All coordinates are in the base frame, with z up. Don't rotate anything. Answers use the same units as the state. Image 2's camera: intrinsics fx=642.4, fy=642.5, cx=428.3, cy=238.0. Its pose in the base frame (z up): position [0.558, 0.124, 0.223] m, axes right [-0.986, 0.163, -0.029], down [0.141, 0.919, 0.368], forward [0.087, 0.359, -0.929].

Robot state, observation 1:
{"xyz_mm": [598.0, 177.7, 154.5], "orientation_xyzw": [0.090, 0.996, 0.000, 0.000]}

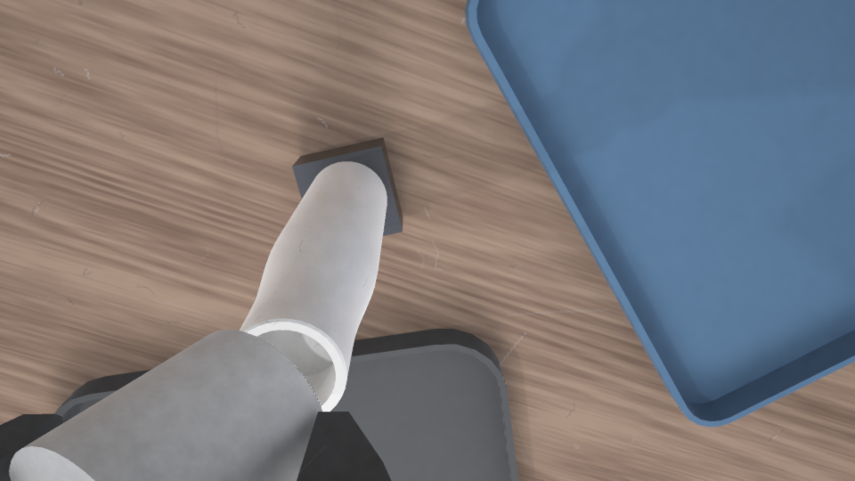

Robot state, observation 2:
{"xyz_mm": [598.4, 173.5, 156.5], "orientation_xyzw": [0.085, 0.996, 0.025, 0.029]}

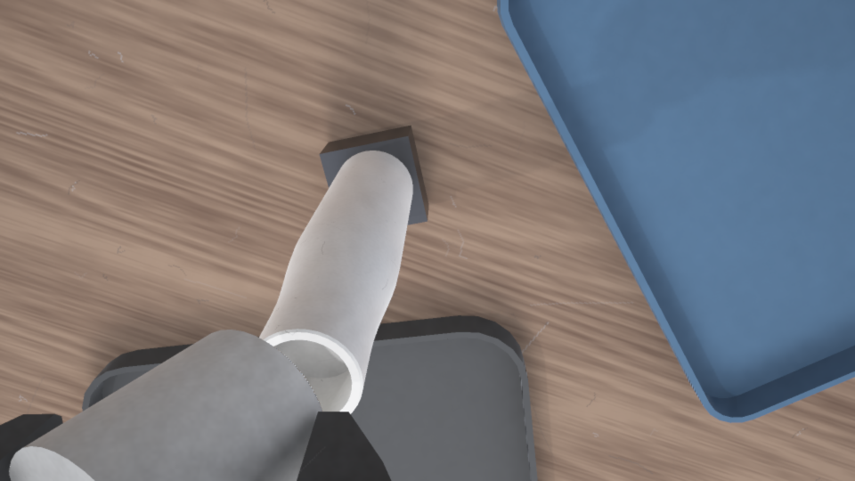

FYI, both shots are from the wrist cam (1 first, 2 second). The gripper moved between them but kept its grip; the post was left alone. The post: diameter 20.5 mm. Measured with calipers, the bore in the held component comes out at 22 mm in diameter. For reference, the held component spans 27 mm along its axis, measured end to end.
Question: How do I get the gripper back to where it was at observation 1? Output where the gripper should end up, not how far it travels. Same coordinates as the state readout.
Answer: [598.0, 177.7, 154.5]
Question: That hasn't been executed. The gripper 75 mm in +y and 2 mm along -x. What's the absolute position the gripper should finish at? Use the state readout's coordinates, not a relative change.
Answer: [596.4, 248.5, 156.5]
